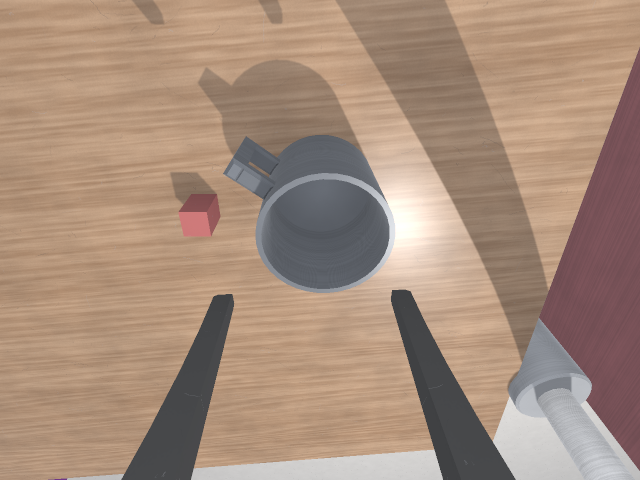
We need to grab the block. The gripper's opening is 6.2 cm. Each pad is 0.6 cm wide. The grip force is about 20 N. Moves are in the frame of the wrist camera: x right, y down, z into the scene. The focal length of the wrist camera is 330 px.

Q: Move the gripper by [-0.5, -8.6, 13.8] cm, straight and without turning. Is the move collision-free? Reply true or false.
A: false

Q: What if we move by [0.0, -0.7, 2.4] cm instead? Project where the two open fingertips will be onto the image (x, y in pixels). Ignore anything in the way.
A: [246, 275] and [380, 271]

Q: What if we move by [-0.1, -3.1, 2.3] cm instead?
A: [244, 222] and [378, 219]

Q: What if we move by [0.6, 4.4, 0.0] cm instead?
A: [247, 412] and [405, 406]
